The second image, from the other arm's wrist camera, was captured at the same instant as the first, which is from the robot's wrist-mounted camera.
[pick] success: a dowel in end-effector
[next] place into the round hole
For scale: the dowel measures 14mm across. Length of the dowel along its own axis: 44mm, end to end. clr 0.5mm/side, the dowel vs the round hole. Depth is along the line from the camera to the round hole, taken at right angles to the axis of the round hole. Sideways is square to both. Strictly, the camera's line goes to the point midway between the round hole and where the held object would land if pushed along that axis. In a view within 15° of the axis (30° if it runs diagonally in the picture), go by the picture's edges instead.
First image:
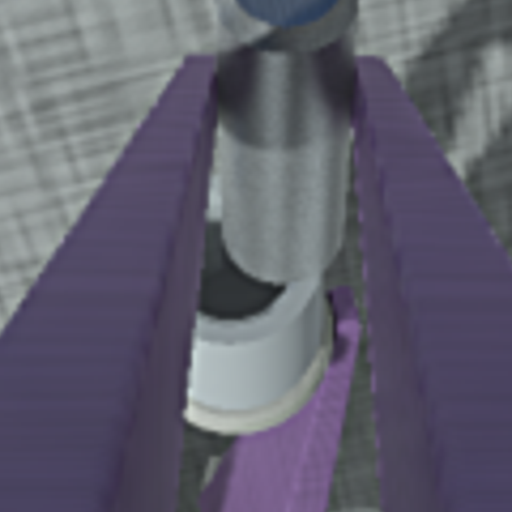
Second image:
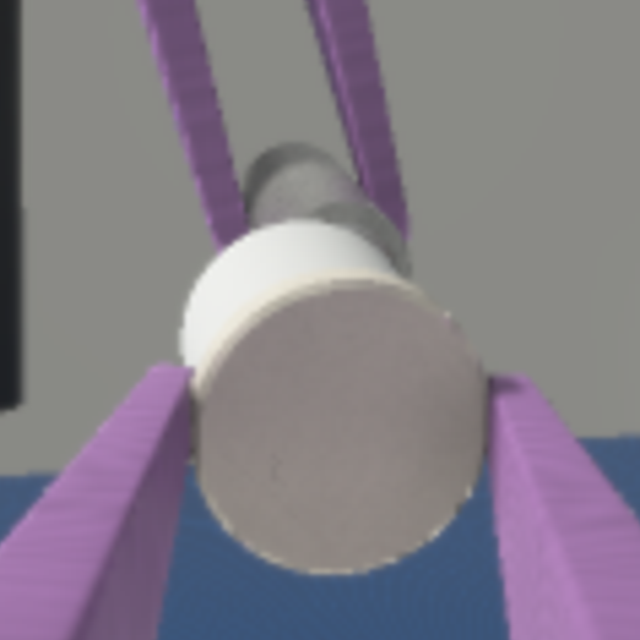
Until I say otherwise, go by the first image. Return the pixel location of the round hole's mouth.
(231, 255)
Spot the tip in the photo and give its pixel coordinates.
(282, 235)
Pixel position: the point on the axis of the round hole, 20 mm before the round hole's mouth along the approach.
(224, 172)
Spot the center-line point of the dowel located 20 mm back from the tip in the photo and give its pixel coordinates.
(284, 133)
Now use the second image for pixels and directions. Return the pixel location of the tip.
(344, 276)
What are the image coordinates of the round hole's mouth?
(298, 335)
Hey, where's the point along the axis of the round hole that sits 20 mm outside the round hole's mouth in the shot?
(268, 273)
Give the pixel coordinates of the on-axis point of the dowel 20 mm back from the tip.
(318, 236)
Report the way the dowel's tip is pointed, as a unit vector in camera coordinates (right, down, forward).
[0.14, 0.08, -0.99]
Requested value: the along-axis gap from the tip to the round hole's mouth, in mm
8.4 mm
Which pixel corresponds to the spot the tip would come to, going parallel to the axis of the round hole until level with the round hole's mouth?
(360, 302)
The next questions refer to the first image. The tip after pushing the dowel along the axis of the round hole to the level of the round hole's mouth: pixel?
(284, 268)
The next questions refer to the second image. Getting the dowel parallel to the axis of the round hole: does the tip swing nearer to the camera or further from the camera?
Further
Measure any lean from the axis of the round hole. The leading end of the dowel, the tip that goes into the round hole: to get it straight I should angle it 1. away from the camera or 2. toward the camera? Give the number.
1
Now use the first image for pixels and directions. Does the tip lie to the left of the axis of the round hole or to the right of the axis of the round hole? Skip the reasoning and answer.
Right
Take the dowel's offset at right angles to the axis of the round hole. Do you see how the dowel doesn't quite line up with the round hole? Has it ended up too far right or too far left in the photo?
It's ended up too far right.
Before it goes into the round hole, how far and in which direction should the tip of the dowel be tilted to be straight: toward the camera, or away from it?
4° away from the camera
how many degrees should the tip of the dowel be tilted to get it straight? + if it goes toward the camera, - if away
-4°
